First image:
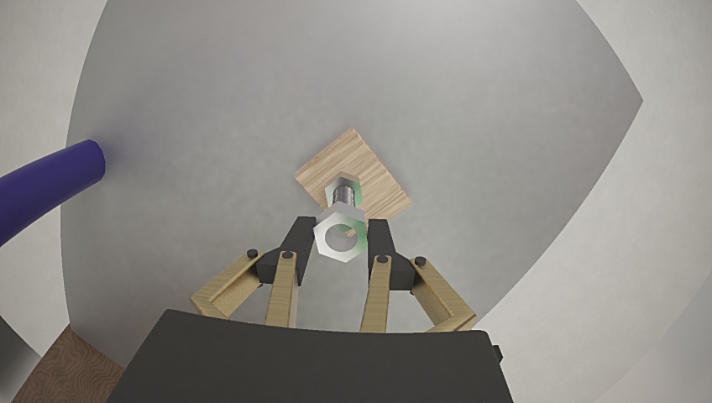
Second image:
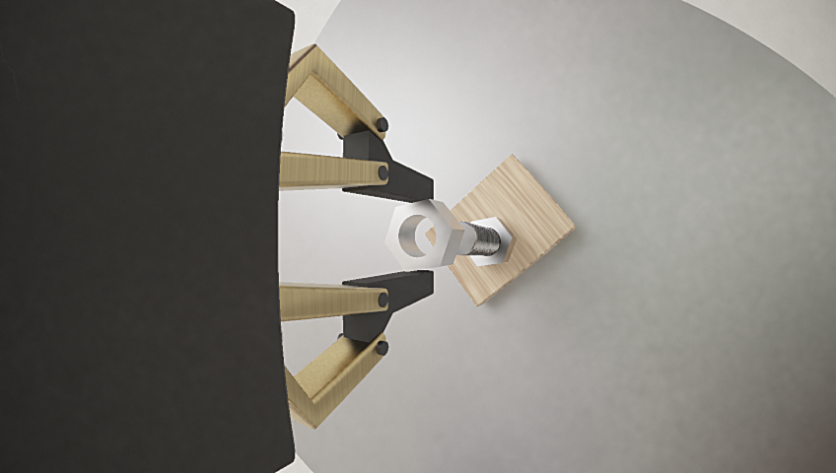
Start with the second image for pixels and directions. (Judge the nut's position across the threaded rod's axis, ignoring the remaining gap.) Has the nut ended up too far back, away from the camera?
Yes

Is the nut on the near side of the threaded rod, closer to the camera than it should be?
No

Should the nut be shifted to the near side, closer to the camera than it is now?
Yes

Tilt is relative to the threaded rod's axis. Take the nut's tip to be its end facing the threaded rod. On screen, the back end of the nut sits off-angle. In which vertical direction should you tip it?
Up

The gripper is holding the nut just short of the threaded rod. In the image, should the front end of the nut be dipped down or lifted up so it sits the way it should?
down

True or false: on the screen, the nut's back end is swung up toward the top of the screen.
False
